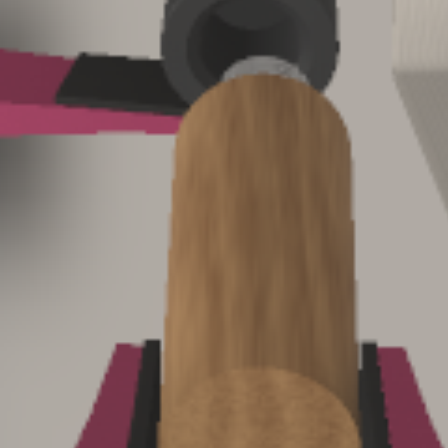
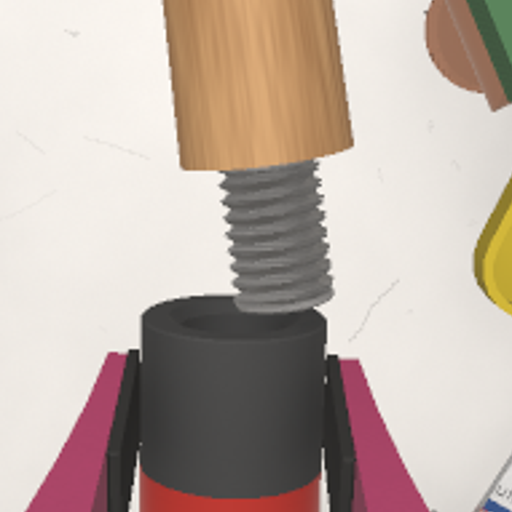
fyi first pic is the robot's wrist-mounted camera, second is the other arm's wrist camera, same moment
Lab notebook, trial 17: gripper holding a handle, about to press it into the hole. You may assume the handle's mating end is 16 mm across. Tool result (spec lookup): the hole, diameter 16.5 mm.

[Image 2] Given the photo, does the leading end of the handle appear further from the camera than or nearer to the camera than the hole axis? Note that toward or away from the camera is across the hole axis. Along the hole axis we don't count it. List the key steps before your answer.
Image 2: leading end at (285, 301), hole at (233, 315)
Image 1: leading end at (263, 99), hole at (249, 50)
Let g be the gap along the axis, d the offset away from image 2's camera, and s the offset to the right in image 2
s ≈ 7.8 mm
In image 2 it looks 2.4 mm out along the axis: 0.97 g + 0.25 d - 0.01 s = 2.4
In image 1 it looks 2.5 mm across the axis (right is positive): 1.0 d + 0.01 s = 2.5
Solving: g = 1.9 mm, d = 2.4 mm
=> further
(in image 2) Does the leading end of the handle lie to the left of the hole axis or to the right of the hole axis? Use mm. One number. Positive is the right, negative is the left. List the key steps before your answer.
Leading end at (285, 301), hole at (233, 315)
Gap along the axis ≈ 1.9 mm
Pushed straight in, it lands at (284, 313)
Its miss has a component of 50.8 px to the right
Scale that way ≈ 6.52 px/mm
Offset = 50.8 / 6.52 = 7.8 mm
=> 7.8
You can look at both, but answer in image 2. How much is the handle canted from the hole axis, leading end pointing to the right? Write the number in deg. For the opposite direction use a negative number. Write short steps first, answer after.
Leading end at (285, 301)
30 mm back along its center line: (260, 108)
If it were straight, that would be at (291, 106)
The difference has a component of 30.4 px to the left
At about 6.72 px/mm, that's 30.4 / 6.72 = 4.5 mm
Its back end leans asin(4.5 / 30) = 9° that way, so its leading end points to the right
=> 9
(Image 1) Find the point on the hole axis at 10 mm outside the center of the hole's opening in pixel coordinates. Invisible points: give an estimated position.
(248, 82)
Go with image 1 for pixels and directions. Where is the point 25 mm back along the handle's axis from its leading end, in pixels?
(262, 162)
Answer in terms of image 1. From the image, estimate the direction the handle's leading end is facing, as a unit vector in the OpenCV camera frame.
[0.02, -0.45, 0.89]
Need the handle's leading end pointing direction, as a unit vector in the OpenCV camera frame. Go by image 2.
[0.13, 0.97, 0.18]
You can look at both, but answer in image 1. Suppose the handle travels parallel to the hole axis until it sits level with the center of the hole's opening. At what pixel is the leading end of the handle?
(263, 93)
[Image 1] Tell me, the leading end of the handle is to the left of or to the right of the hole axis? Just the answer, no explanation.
right
